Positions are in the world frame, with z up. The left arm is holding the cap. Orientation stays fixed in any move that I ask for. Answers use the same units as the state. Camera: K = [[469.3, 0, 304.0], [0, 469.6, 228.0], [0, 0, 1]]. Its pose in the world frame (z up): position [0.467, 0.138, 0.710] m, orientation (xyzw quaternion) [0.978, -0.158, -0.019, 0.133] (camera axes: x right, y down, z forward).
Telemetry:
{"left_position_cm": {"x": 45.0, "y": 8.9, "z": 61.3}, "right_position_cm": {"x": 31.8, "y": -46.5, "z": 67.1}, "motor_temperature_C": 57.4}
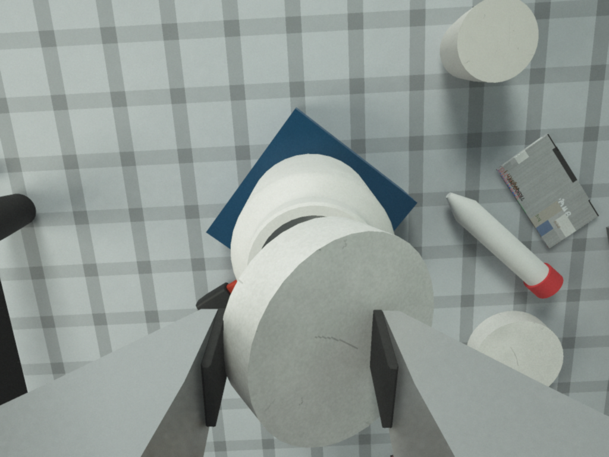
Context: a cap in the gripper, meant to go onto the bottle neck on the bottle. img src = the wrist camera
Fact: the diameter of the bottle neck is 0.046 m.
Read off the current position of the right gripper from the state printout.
{"x": 31.8, "y": -46.5, "z": 67.1}
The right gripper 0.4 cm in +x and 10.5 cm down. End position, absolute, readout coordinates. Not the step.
{"x": 32.2, "y": -46.5, "z": 56.6}
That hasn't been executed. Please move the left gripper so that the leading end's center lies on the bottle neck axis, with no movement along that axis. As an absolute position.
{"x": 44.9, "y": 8.6, "z": 61.3}
